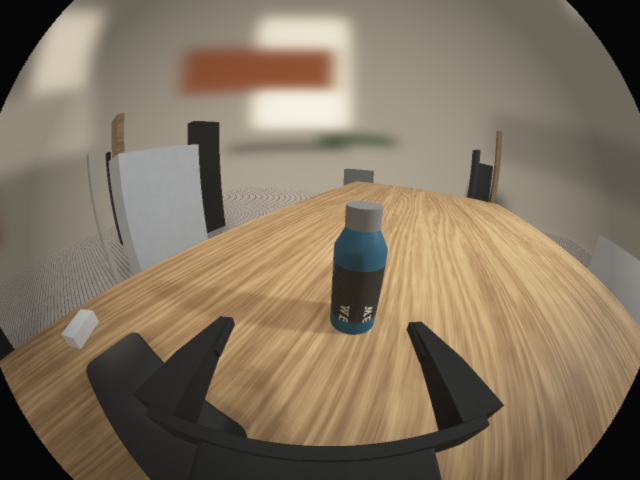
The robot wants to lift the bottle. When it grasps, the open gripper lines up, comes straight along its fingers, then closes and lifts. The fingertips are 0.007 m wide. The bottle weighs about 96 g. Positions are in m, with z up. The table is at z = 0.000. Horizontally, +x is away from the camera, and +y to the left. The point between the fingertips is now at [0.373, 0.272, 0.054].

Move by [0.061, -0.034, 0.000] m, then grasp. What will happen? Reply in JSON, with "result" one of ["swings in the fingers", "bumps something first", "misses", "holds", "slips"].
{"result": "holds"}

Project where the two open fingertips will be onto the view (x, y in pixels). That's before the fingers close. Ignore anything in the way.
[298, 272] and [419, 273]

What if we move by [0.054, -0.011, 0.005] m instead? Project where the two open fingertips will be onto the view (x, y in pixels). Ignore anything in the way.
[268, 270] and [399, 273]

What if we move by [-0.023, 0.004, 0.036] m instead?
[193, 294] and [436, 302]

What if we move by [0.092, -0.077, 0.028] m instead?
[349, 227] and [448, 231]

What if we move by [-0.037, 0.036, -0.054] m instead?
[194, 400] and [345, 422]

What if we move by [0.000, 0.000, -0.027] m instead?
[243, 349] and [397, 353]

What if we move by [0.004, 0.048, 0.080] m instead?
[143, 190] and [334, 180]
